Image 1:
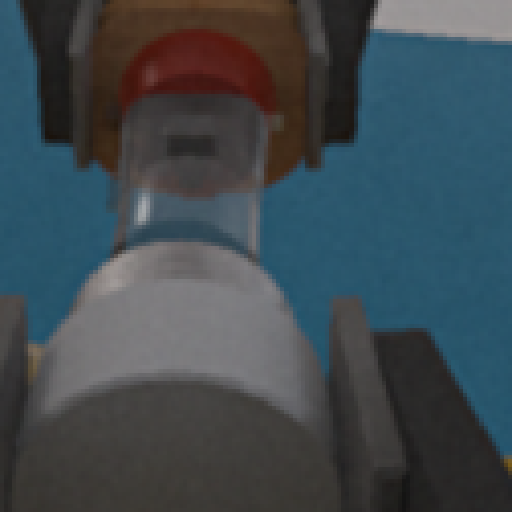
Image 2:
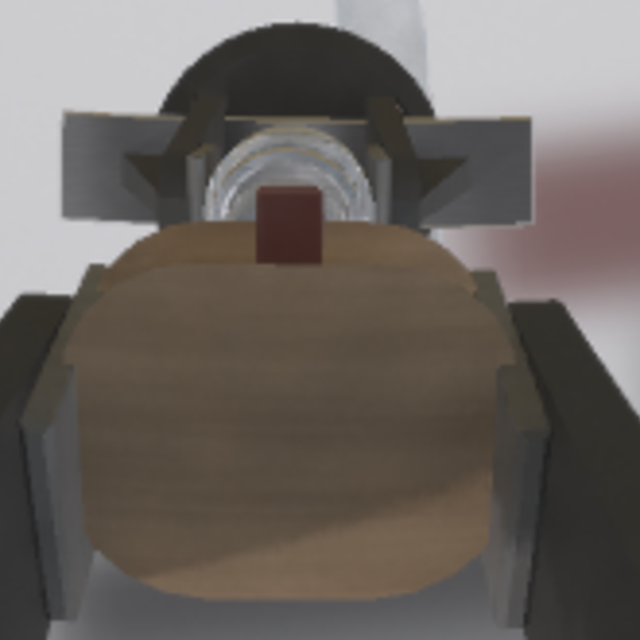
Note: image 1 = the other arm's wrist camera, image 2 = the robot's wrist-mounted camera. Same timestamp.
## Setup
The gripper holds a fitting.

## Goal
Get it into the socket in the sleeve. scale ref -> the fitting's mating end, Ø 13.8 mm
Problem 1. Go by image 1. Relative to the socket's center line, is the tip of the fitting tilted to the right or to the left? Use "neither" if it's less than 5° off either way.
neither
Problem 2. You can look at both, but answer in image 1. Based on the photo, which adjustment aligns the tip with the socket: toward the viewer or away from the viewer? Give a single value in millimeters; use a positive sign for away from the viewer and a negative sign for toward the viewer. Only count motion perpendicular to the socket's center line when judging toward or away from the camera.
-0.3
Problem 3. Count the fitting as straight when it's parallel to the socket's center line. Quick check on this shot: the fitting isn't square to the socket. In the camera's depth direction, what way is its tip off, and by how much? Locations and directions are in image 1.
Away from the camera, 7°
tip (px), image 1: (183,280)
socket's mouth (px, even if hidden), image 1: (181,340)
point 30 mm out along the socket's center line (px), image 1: (185,205)
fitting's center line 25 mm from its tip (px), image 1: (192,160)
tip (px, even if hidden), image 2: (285,237)
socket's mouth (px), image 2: (287,224)
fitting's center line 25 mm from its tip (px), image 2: (286,312)
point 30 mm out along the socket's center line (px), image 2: (279,269)
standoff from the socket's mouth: 12.0 mm
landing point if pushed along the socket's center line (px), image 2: (287,222)
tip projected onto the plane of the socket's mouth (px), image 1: (181,343)
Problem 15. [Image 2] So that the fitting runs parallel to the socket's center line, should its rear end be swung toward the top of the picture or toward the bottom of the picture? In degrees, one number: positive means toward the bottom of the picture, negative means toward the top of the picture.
-7
